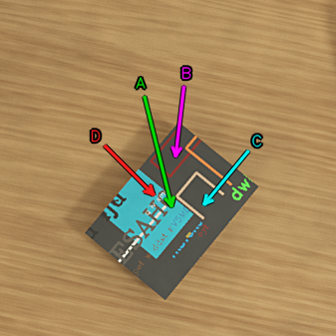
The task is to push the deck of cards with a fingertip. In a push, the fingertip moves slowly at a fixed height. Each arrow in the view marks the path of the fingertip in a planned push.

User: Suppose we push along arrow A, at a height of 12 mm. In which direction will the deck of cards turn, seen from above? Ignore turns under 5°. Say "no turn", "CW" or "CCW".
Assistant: CW
